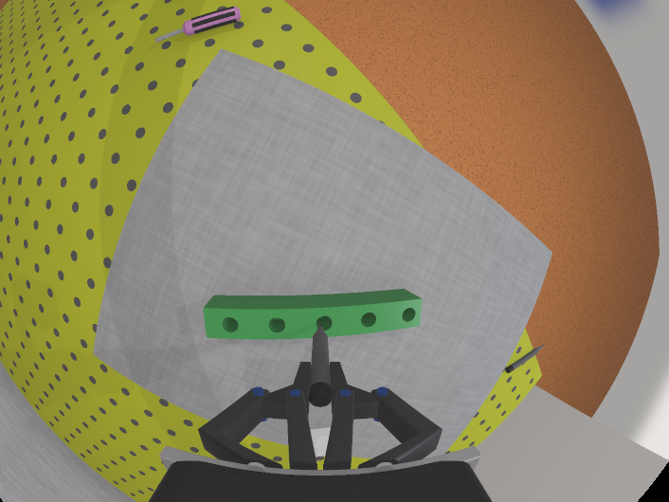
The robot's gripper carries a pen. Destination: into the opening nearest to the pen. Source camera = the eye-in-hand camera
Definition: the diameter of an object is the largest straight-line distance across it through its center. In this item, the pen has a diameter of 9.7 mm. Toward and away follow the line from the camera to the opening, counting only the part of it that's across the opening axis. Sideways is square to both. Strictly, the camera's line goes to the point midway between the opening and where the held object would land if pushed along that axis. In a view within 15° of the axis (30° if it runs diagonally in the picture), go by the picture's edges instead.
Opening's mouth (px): [324, 323]
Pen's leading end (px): [320, 324]
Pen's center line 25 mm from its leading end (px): [320, 338]
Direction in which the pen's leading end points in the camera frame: [0.00, 0.00, 1.00]
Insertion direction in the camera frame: [-0.15, -0.01, 0.99]
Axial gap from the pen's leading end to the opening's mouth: 2.2 mm
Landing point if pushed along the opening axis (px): [319, 323]
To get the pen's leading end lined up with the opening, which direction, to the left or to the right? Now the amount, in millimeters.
2.9 mm right
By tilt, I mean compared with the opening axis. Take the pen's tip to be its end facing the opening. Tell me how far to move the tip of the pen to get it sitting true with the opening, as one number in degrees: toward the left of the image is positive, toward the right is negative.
8°
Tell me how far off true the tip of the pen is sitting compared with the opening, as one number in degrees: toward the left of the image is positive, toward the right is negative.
-8°
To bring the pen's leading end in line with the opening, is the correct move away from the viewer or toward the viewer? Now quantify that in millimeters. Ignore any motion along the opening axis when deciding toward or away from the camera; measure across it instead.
1.2 mm away
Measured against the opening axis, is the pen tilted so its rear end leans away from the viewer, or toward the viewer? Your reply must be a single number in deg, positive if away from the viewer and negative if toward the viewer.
-3
